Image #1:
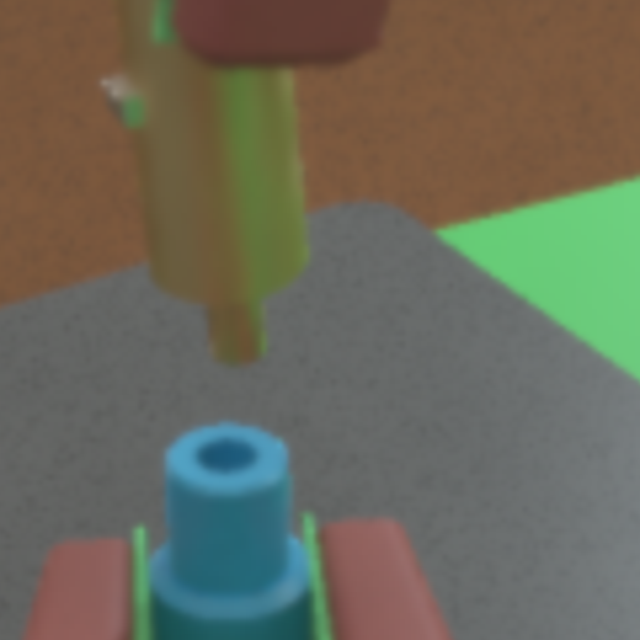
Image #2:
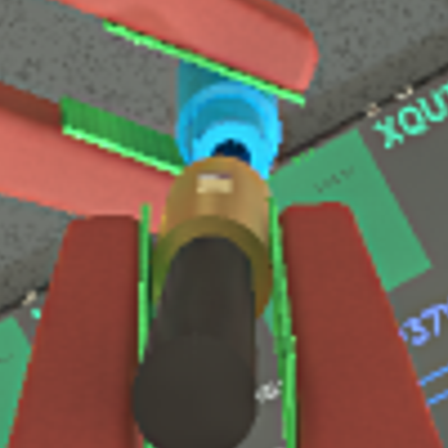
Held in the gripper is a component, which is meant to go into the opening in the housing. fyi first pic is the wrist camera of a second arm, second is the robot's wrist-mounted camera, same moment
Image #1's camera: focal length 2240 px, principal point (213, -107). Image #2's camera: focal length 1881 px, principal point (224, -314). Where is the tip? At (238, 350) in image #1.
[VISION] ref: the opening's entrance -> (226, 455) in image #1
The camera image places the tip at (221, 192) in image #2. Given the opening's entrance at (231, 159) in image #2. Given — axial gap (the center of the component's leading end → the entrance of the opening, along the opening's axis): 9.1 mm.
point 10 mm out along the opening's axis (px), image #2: (233, 189)
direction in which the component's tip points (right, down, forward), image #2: [0.03, 0.03, 1.00]
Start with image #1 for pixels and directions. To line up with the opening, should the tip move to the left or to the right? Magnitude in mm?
1 mm left
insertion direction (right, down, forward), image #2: [-0.03, -0.07, 1.00]
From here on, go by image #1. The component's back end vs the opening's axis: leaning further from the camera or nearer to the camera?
nearer
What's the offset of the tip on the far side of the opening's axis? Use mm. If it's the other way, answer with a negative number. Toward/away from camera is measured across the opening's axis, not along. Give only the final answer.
-1
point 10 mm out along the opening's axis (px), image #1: (222, 333)
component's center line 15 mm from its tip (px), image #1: (218, 167)
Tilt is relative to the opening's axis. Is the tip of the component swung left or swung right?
It's swung right.
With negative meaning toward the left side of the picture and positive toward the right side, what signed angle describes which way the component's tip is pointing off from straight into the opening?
+4°
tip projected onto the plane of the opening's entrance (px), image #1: (242, 462)
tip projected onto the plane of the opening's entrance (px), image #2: (219, 165)
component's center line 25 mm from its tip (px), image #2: (213, 255)
